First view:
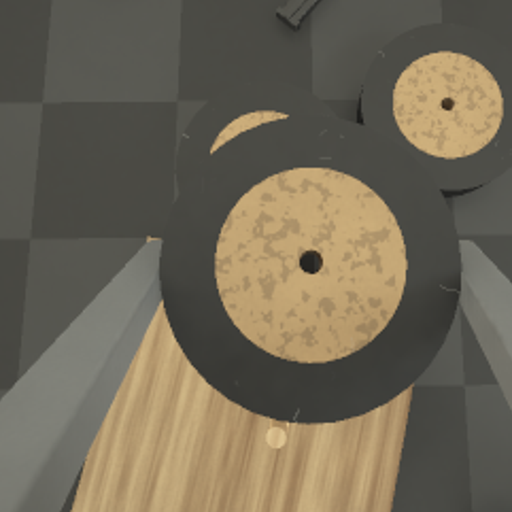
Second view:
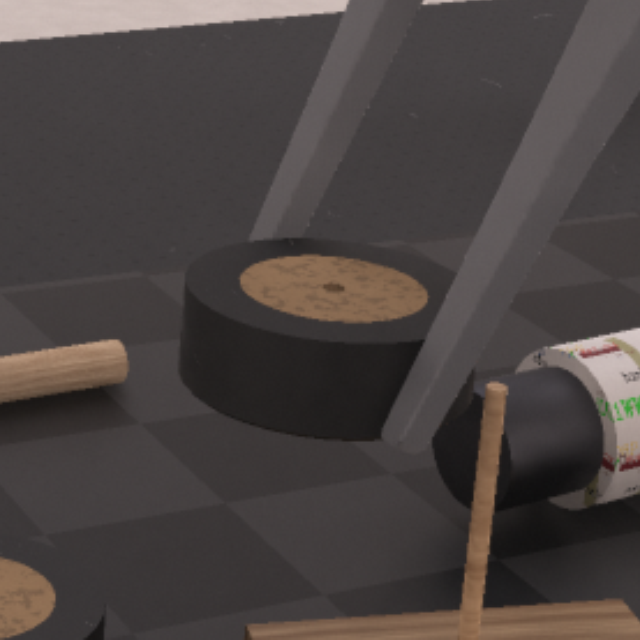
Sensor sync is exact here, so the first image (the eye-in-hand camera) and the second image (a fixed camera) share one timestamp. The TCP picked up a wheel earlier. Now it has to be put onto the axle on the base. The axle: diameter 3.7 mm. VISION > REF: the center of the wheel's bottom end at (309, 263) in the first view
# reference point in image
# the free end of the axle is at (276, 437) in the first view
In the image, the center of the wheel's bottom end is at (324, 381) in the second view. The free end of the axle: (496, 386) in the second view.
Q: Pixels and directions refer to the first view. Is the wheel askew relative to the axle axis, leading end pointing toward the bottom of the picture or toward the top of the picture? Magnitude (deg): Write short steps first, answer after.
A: Leading end at (309, 263)
10 mm back along its center line: (310, 262)
If it were straight, that would be at (309, 261)
The difference has a component of 0.9 px toward the bottom of the picture
At about 5.78 px/mm, that's 0.9 / 5.78 = 0.2 mm
Its tail end leans asin(0.2 / 10) = 1° that way, so its leading end points toward the top of the picture
So: 1° up

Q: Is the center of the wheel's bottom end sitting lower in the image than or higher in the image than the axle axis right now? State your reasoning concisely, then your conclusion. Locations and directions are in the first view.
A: Leading end at (309, 263), axle at (276, 437)
Gap along the axis ≈ 2.7 mm
Pushed straight on, it lands at (309, 264)
Its miss has a component of 173.3 px toward the top of the picture
Scale that way ≈ 5.53 px/mm
Offset = 173.3 / 5.53 = 31.3 mm
So: higher

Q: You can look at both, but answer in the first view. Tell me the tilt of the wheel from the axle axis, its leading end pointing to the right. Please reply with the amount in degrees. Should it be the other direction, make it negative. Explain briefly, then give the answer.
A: Leading end at (309, 263)
10 mm back along its center line: (310, 262)
If it were straight, that would be at (309, 261)
The difference has a component of 1.0 px to the right
At about 5.67 px/mm, that's 1.0 / 5.67 = 0.2 mm
Its tail end leans asin(0.2 / 10) = 1° that way, so its leading end points to the left
So: -1
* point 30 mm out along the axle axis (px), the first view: (265, 487)
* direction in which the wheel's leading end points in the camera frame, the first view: [-0.02, 0.22, 0.98]
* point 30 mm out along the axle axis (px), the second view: (515, 224)
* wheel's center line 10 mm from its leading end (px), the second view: (330, 326)
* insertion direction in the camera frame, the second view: [-0.07, 0.96, 0.28]
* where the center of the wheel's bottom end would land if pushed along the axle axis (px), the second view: (323, 396)
